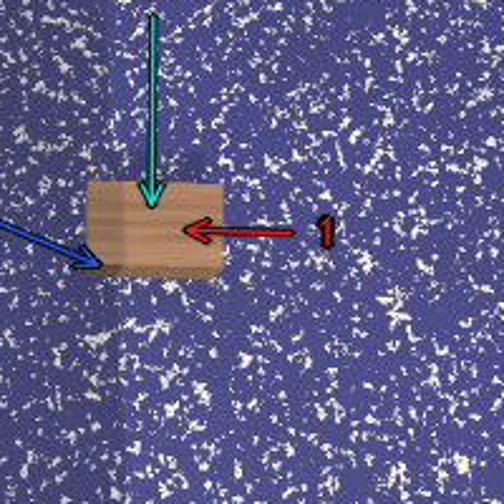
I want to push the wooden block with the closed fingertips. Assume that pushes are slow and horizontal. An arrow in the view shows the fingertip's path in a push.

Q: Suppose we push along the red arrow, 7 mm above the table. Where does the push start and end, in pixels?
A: From (291, 233) to (187, 230)

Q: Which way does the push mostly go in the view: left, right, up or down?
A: left

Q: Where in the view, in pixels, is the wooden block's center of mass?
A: (151, 231)

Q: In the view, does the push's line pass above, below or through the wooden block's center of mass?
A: Through it

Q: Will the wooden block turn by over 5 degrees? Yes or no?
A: No
